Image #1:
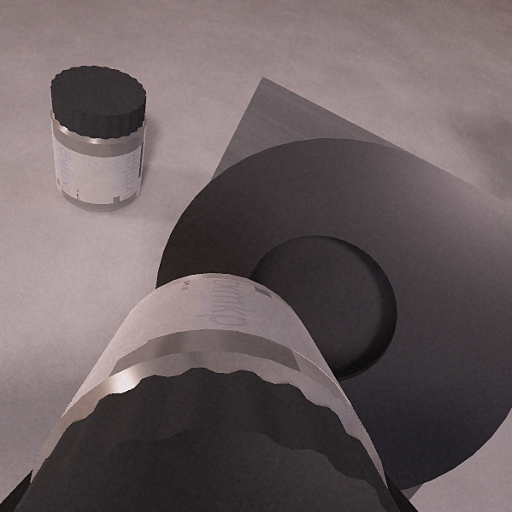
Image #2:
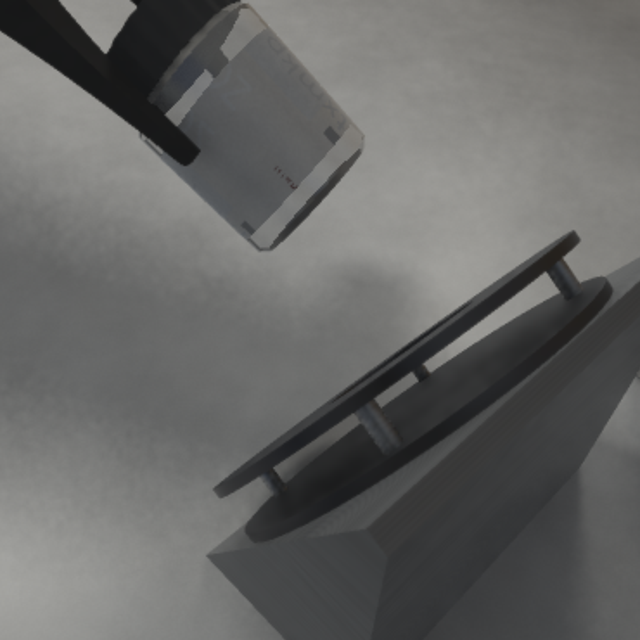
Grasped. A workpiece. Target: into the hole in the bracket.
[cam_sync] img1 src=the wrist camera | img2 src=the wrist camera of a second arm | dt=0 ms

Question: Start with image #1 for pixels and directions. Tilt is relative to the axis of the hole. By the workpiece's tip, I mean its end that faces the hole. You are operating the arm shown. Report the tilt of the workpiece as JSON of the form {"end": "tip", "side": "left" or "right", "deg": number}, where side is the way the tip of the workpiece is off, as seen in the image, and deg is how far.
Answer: {"end": "tip", "side": "left", "deg": 21}
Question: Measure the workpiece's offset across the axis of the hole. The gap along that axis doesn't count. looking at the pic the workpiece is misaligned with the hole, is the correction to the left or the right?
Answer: to the right
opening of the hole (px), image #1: (316, 310)
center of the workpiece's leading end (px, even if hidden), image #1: (213, 368)
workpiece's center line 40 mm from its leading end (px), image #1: (209, 499)
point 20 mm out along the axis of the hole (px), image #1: (305, 330)
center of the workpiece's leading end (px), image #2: (314, 199)
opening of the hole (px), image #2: (399, 353)
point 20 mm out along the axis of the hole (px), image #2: (356, 293)
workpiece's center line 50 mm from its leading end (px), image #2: (175, 54)
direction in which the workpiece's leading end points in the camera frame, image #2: [0.70, 0.62, 0.36]
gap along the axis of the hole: 49.8 mm
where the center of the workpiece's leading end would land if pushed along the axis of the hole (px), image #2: (414, 341)
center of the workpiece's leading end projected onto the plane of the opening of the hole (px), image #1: (268, 309)
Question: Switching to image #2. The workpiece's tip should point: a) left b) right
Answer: a
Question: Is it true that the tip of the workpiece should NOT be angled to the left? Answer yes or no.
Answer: no
